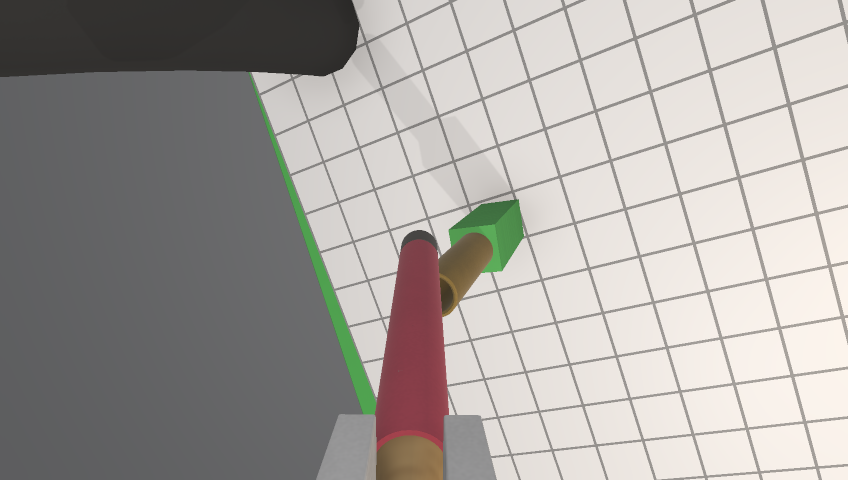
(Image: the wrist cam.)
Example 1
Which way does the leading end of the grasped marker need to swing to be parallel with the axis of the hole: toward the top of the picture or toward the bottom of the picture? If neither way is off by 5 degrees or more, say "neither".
neither
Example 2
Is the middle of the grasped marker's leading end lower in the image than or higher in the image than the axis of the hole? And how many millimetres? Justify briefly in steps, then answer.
Leading end at (419,246), hole at (433,295)
Gap along the axis ≈ 8.1 mm
Pushed straight in, it lands at (425,242)
Its miss has a component of 52.5 px toward the top of the picture
Scale that way ≈ 2.18 px/mm
Offset = 52.5 / 2.18 = 24.1 mm
Answer: higher, 24.1 mm
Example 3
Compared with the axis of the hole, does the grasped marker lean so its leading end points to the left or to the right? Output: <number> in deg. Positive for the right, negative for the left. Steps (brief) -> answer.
Leading end at (419,246)
50 mm back along its center line: (417,292)
If it were straight, that would be at (369,284)
The difference has a component of 45.4 px to the right
At about 2.85 px/mm, that's 45.4 / 2.85 = 15.9 mm
Its rear end leans asin(15.9 / 50) = 19° that way, so its leading end points to the left
Answer: -19
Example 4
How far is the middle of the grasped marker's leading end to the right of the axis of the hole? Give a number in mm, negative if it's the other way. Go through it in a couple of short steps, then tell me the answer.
Leading end at (419,246), hole at (433,295)
Gap along the axis ≈ 8.1 mm
Pushed straight in, it lands at (425,242)
Its miss has a component of 8.6 px to the left
Scale that way ≈ 2.18 px/mm
Offset = 8.6 / 2.18 = 3.9 mm
Answer: -3.9
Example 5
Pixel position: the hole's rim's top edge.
(434,277)
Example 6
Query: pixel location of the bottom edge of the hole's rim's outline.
(433,313)
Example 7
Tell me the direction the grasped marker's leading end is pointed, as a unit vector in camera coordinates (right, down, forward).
[0.00, -0.28, 0.96]
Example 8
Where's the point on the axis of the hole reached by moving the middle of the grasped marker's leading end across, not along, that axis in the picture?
(428,301)
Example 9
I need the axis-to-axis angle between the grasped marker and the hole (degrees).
19 degrees
